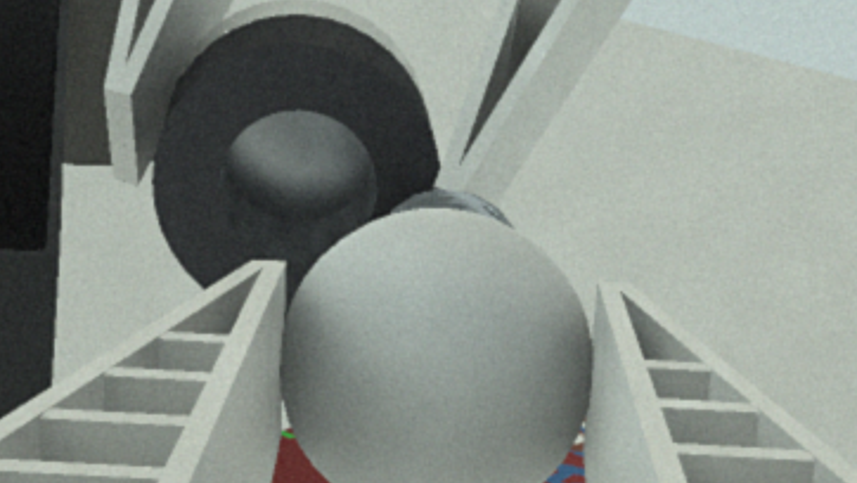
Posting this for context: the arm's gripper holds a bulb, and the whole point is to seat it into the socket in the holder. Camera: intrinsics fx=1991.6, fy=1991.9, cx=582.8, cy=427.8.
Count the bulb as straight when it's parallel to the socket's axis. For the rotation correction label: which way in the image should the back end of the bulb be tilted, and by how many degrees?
Right, 5°

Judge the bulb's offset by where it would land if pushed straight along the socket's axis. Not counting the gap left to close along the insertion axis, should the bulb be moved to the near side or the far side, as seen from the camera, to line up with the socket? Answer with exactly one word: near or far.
near

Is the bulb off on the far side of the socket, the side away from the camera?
Yes

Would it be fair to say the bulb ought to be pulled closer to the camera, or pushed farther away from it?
pulled

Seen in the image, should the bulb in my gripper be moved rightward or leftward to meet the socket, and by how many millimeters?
Leftward, 12.8 mm
